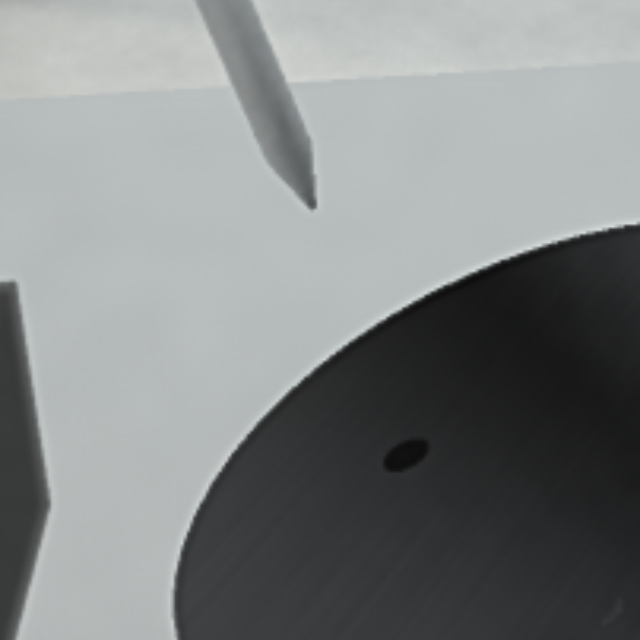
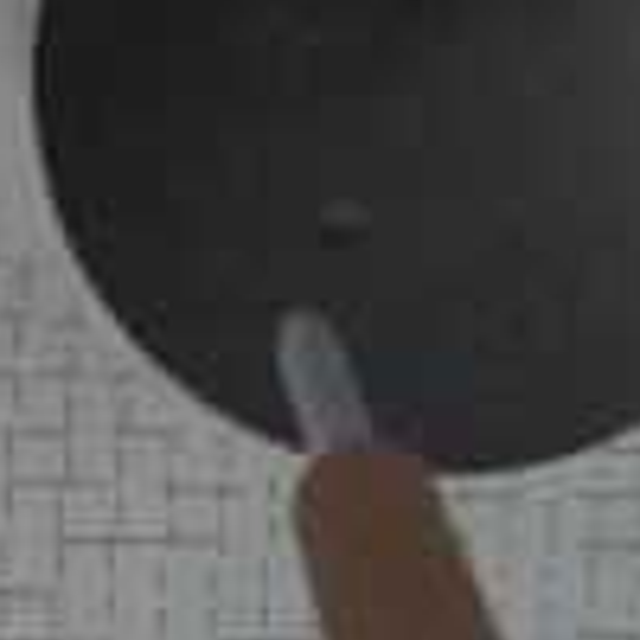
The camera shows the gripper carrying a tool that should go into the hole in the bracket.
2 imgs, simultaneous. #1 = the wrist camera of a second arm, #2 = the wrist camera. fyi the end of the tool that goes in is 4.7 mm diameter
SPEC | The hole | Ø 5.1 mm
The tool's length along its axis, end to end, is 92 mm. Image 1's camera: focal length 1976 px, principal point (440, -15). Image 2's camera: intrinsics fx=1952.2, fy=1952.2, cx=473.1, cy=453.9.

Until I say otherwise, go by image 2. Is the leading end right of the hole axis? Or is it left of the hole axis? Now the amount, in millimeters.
Left, 3 mm

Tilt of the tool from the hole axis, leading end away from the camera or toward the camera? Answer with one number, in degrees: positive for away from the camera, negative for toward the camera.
4

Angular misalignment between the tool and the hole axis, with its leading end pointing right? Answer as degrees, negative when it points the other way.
-11

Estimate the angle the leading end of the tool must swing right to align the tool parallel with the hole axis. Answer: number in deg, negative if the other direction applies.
11

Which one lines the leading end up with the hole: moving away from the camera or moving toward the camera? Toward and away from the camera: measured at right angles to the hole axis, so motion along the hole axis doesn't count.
Away

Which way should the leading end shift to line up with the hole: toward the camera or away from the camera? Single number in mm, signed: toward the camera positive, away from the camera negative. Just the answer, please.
-2
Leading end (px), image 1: (313, 207)
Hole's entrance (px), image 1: (406, 455)
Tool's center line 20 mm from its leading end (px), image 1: (240, 40)
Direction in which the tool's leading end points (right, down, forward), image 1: [0.29, 0.81, 0.51]
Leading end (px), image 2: (295, 312)
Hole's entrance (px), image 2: (341, 226)
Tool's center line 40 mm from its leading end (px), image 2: (375, 539)
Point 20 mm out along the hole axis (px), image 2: (328, 308)
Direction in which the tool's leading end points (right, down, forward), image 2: [-0.21, -0.42, 0.88]
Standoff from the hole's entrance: 27 mm
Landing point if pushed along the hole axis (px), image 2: (317, 200)
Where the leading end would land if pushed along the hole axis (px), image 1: (423, 432)
